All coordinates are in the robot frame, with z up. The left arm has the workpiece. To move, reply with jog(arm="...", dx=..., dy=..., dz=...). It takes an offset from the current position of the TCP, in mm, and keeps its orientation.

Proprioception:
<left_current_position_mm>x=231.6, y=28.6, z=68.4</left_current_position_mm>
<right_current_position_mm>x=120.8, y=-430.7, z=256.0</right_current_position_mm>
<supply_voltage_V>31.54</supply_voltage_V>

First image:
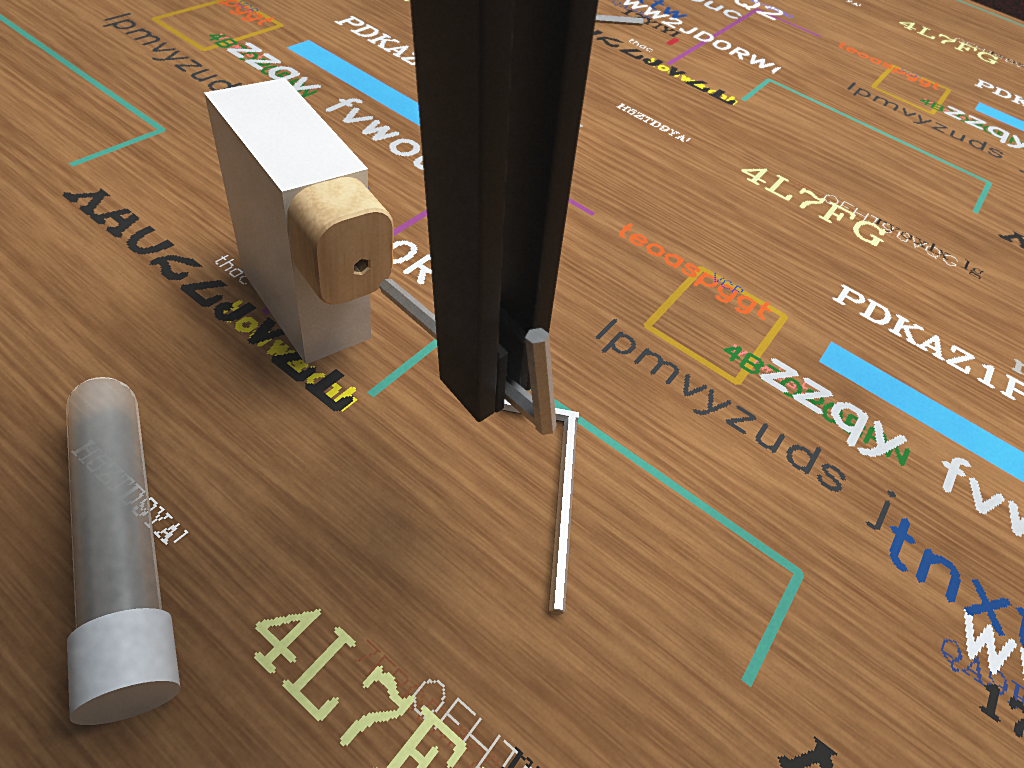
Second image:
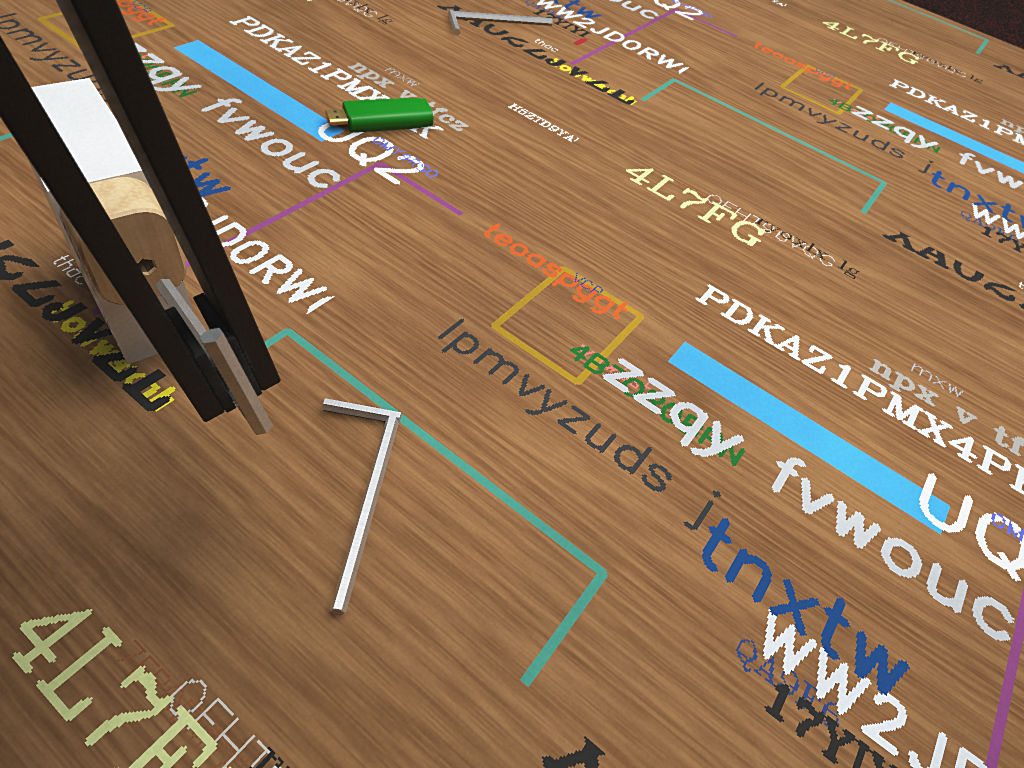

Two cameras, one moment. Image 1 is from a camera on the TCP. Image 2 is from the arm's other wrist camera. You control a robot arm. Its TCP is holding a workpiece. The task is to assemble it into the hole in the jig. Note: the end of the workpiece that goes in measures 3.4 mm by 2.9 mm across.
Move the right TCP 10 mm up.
jog(arm="right", dx=0.0, dy=0.0, dz=10.0)
